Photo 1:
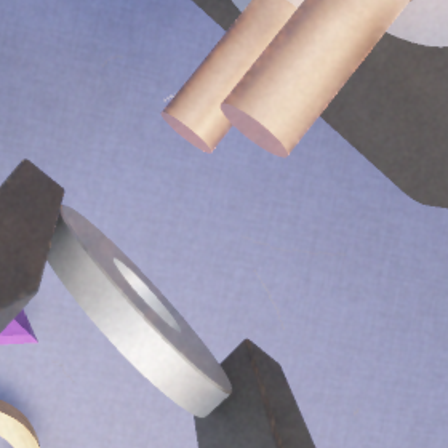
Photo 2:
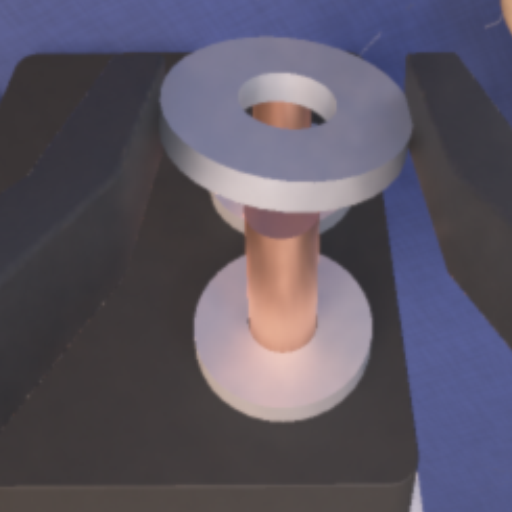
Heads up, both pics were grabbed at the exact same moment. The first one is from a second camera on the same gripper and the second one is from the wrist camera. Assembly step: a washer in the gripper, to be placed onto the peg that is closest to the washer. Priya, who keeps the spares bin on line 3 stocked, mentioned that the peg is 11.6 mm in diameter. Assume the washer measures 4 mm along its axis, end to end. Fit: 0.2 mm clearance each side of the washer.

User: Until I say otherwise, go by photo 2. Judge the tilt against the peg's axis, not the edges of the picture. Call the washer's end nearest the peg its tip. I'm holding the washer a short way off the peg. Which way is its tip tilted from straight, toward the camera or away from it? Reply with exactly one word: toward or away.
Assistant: toward
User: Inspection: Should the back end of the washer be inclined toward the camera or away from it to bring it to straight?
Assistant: The back end should be inclined 8° toward the camera.
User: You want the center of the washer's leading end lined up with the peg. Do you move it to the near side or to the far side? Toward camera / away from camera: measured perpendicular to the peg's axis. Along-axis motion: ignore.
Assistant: far side
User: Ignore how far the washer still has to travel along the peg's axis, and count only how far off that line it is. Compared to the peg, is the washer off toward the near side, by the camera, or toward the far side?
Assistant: Toward the near side, 10.4 mm.
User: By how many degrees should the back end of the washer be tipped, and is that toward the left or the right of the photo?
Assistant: 7°, toward the left.
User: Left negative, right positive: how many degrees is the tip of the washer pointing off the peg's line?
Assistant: -7°
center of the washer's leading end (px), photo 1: [147, 294]
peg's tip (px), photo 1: [253, 130]
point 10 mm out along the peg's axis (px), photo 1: [208, 187]
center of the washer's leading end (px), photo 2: [283, 128]
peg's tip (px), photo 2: [281, 208]
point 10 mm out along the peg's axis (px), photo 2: [281, 161]
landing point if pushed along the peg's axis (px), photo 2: [284, 265]
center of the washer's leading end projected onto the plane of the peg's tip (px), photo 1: [279, 127]
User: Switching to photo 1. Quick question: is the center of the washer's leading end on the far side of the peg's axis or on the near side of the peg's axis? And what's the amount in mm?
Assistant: 10.1 mm to the near side
